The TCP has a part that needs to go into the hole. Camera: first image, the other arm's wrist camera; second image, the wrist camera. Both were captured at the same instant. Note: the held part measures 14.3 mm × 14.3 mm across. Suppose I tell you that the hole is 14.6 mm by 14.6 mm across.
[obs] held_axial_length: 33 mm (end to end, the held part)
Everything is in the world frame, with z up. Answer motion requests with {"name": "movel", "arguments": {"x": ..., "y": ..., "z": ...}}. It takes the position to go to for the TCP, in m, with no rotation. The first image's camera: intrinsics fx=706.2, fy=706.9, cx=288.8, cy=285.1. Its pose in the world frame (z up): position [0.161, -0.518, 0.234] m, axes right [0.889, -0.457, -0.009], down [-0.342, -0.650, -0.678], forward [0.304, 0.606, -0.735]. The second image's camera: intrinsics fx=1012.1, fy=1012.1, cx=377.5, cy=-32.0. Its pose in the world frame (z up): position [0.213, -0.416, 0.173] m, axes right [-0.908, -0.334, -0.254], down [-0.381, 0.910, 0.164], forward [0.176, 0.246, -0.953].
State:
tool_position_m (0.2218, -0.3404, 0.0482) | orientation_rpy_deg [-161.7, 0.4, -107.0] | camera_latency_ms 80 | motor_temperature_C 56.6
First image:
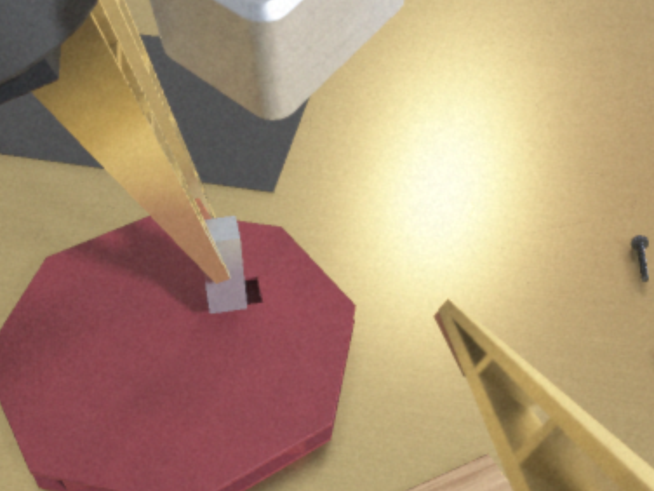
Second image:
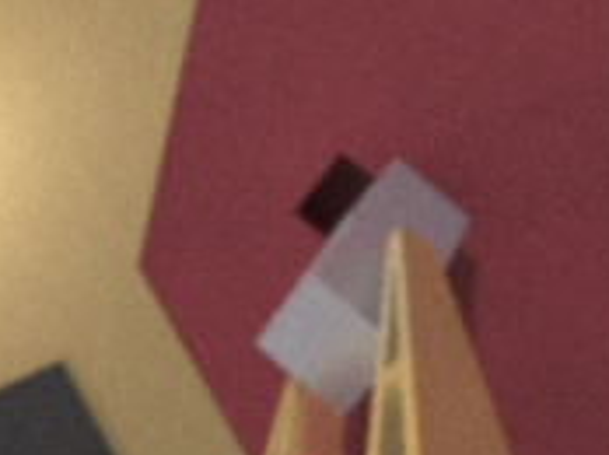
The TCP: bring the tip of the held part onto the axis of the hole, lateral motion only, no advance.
{"name": "movel", "arguments": {"x": 0.2310, "y": -0.3332, "z": 0.0482}}
